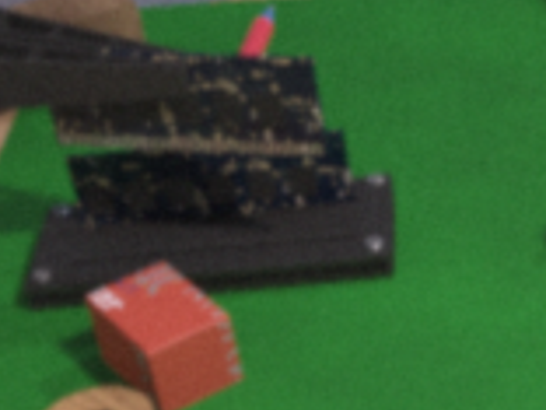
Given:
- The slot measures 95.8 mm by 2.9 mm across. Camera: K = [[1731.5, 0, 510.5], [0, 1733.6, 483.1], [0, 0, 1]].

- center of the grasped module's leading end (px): (191, 149)
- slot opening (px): (213, 247)
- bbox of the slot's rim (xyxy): [74, 232, 351, 263]
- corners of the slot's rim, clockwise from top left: (76, 258), (351, 232), (351, 236), (74, 263)
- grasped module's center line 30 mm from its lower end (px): (172, 61)
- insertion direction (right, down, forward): [0.08, 0.76, 0.65]
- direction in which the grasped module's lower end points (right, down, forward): [0.09, 0.80, 0.59]
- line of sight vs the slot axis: 59 degrees
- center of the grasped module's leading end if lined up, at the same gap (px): (190, 148)
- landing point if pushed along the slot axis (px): (213, 248)
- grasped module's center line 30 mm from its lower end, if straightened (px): (171, 64)
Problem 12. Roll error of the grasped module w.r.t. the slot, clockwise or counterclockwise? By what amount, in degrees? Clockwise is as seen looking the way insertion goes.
clockwise, 17 degrees
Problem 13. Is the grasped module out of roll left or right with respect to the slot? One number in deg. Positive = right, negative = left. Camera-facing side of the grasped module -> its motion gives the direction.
-17
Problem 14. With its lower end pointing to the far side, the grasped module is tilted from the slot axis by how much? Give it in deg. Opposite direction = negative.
-4
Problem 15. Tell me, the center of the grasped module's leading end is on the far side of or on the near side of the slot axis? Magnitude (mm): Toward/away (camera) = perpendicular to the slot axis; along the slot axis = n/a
0 mm
